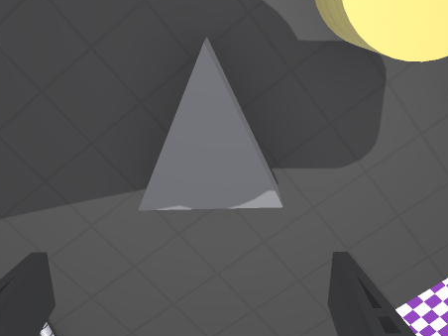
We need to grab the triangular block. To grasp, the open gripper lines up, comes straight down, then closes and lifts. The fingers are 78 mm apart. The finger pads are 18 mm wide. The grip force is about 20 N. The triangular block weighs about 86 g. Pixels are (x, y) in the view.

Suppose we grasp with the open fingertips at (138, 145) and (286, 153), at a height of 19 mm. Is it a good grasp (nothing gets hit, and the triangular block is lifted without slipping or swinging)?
Yes
